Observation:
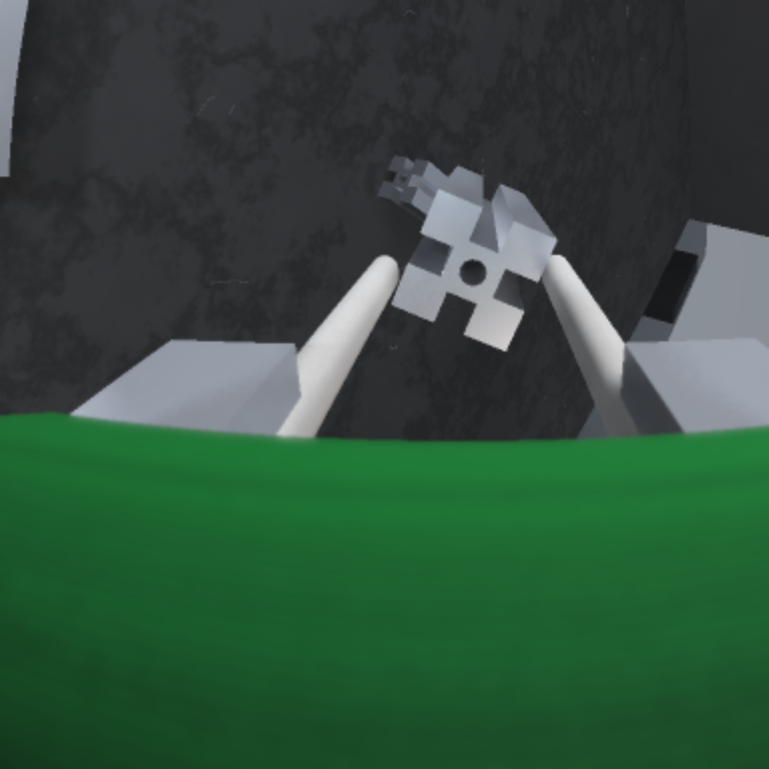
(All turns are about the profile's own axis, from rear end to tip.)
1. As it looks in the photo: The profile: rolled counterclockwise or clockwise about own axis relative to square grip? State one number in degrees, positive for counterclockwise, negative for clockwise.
-23

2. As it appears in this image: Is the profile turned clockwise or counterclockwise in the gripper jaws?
clockwise

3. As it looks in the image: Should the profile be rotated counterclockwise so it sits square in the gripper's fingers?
yes

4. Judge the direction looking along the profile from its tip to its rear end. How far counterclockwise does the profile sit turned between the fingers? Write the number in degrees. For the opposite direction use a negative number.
23
